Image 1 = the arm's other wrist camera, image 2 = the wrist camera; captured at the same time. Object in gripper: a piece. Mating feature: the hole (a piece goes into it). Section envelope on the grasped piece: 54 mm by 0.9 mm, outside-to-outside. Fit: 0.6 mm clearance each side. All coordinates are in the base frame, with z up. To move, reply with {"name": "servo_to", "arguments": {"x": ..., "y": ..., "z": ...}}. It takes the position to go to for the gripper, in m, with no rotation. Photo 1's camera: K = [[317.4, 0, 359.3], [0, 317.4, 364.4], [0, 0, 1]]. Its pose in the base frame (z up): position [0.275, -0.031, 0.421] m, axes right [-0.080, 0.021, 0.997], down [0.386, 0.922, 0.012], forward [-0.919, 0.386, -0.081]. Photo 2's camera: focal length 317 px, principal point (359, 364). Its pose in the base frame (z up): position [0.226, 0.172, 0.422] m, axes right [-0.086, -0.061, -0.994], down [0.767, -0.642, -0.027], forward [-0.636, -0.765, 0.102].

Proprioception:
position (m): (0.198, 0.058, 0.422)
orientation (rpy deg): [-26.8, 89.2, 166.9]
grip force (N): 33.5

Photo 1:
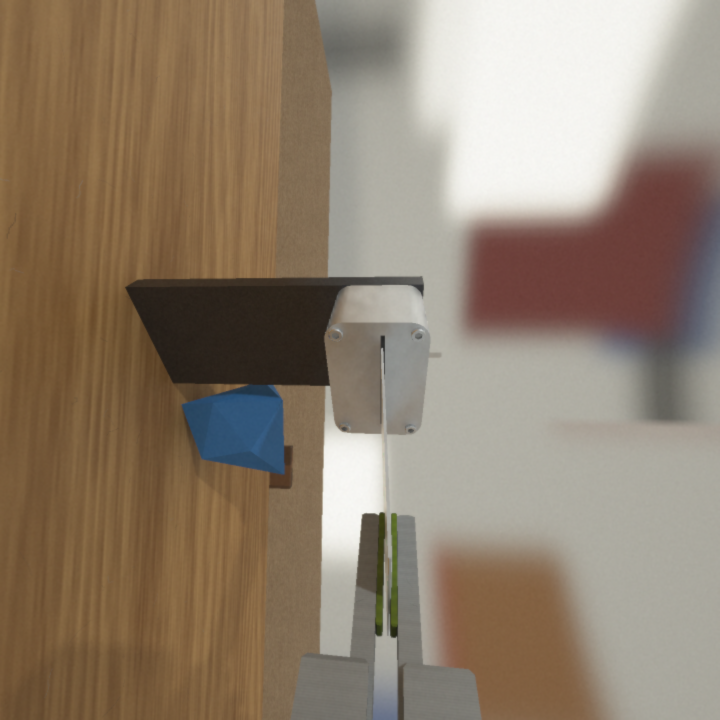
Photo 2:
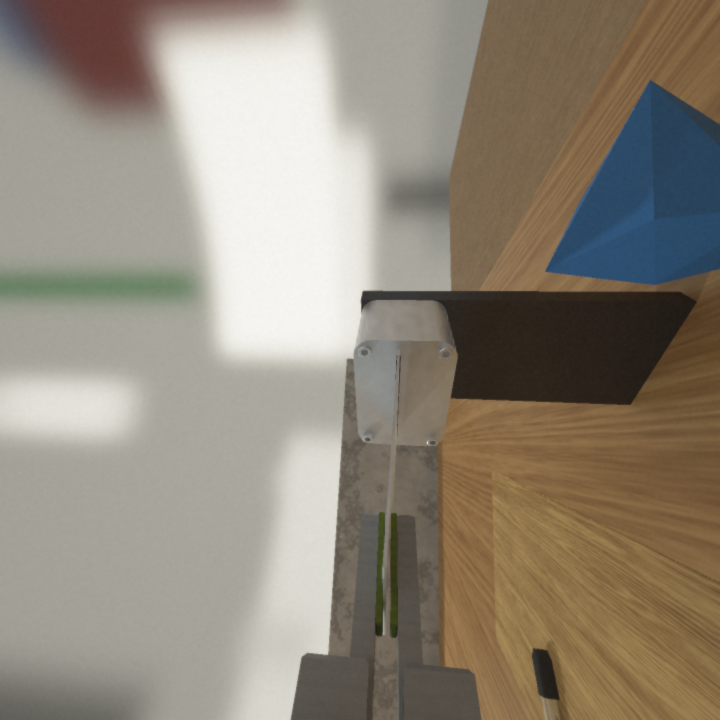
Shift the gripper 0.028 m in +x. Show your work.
Now at (0.198, 0.058, 0.422)
Move by (0.028, 0.000, 0.000)
x: 0.198 + 0.028 = 0.226
y: 0.058 + 0.000 = 0.058
z: 0.422 + 0.000 = 0.422
Answer: {"name": "servo_to", "arguments": {"x": 0.226, "y": 0.058, "z": 0.422}}

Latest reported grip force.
33.5 N
